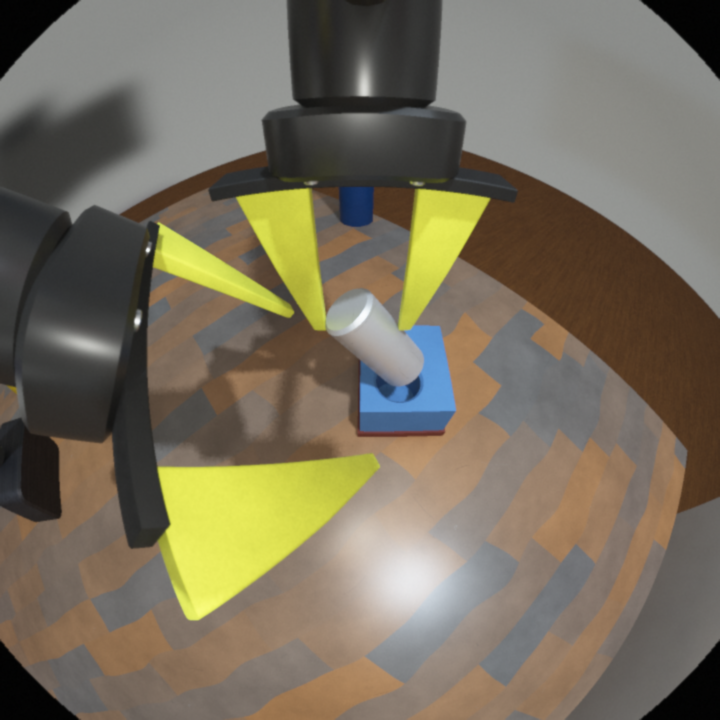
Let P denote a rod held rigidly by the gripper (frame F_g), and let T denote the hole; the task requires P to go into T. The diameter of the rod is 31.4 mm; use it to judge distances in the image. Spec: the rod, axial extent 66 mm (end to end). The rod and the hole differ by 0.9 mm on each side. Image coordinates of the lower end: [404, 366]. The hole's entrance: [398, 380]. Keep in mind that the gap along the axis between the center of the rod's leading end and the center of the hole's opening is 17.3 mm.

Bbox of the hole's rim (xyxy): [376, 361, 421, 400]
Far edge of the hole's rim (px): [402, 362]
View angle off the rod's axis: 40.7 degrees
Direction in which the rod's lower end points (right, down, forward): [0.57, 0.48, 0.67]
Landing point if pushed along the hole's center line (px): [401, 379]
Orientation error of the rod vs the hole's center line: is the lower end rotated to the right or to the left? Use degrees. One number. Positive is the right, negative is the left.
33.5
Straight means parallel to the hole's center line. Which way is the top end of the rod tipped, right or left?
It's tipped left.
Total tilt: 34.9 degrees
